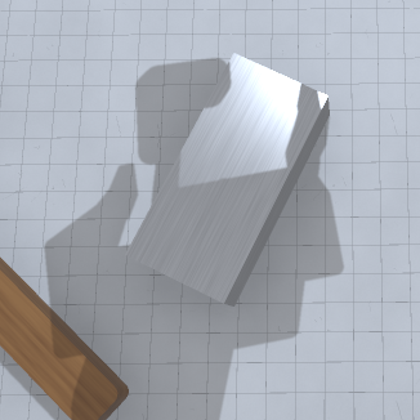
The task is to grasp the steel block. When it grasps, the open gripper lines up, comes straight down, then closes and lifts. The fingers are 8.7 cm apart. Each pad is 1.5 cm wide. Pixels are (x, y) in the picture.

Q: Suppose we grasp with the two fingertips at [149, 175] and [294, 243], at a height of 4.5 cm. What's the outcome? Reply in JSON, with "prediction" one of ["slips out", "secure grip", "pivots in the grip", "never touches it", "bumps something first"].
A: {"prediction": "never touches it"}
